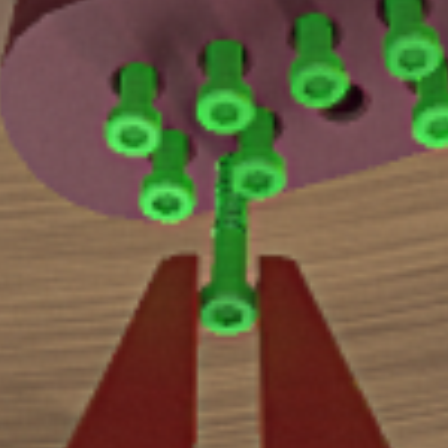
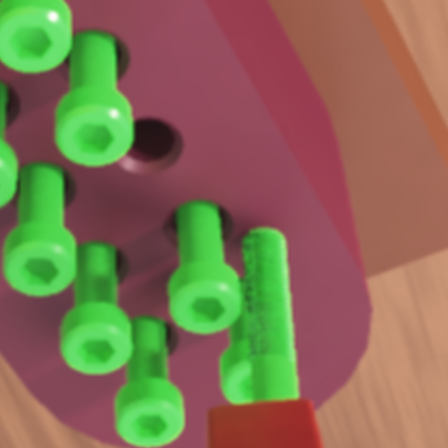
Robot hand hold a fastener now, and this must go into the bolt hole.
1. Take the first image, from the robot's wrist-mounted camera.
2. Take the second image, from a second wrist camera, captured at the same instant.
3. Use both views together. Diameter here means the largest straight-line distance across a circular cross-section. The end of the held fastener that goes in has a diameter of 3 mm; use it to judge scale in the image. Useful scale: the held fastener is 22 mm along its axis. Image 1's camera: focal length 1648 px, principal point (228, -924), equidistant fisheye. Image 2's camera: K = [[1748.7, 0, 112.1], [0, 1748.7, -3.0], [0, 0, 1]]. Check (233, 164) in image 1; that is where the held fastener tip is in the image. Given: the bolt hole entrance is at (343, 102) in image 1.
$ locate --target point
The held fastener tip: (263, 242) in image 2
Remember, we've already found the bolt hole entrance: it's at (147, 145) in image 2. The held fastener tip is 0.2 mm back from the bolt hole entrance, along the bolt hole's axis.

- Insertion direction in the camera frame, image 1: [0.00, 0.00, 1.00]
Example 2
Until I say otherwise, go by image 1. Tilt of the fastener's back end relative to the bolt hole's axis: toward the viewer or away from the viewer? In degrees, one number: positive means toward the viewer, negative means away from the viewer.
3
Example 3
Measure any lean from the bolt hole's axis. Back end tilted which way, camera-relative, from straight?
Toward the camera.
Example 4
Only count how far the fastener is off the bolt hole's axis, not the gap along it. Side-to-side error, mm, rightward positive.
-10.0 mm
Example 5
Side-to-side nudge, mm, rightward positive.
10.0 mm
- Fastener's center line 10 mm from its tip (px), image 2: (271, 348)
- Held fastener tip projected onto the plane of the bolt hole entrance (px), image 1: (233, 163)
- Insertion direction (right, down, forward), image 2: [-0.02, -0.55, 0.83]
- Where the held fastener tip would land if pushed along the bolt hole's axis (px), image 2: (263, 240)
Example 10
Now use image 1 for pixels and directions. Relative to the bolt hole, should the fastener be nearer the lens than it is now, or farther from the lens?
Nearer
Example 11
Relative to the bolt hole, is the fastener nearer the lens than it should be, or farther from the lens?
Farther
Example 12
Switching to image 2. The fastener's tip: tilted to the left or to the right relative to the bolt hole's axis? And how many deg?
2° right
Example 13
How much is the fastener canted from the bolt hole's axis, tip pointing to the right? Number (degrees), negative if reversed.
2
